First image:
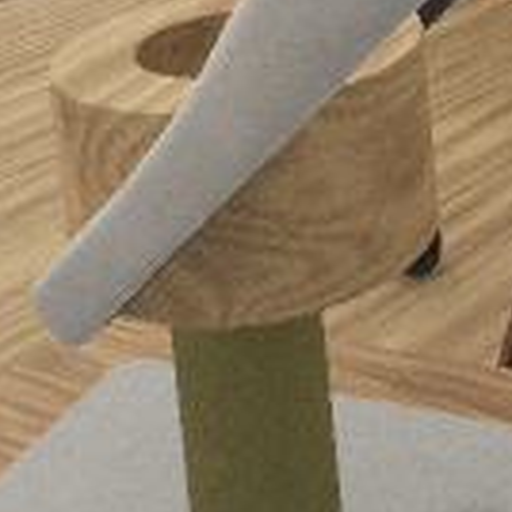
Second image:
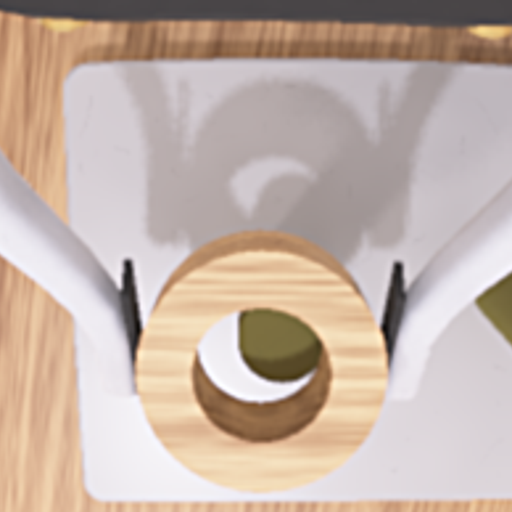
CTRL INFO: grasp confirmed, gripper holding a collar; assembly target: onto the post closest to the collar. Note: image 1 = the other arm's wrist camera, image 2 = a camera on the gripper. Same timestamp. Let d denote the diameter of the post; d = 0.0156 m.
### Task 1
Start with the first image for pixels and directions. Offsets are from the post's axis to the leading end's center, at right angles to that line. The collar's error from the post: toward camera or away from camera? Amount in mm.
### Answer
Away from camera, 3 mm.
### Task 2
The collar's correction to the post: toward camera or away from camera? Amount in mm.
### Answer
Toward camera, 3 mm.
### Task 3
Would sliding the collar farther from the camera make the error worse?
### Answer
Yes
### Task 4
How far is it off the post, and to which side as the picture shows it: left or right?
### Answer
2 mm to the right
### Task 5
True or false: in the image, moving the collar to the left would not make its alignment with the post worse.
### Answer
True
